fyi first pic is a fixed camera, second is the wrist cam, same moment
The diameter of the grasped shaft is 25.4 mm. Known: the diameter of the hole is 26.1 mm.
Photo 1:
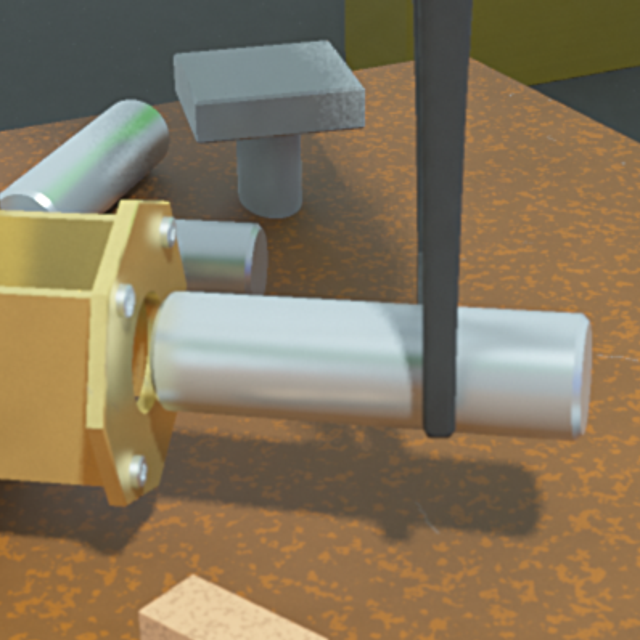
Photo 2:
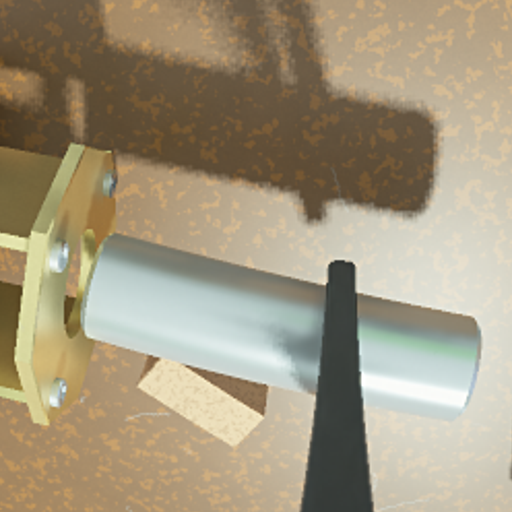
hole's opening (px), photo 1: (148, 351)
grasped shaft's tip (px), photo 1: (167, 350)
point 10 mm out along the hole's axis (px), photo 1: (194, 354)
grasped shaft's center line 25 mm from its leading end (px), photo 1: (281, 358)
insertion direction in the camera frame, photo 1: [-0.98, -0.05, 0.21]
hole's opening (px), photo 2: (80, 283)
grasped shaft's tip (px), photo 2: (96, 283)
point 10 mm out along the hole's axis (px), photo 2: (122, 291)
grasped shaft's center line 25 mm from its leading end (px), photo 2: (201, 311)
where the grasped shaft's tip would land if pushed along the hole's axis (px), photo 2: (80, 280)
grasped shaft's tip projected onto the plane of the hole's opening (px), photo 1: (150, 349)

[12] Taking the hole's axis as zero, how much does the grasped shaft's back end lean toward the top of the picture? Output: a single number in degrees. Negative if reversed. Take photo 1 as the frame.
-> 0

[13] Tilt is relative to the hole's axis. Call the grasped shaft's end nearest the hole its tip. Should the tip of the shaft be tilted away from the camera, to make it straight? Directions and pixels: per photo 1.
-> No

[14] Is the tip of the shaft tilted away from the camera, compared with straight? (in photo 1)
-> Yes

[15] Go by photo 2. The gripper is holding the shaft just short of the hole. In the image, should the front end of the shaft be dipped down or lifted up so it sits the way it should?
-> down
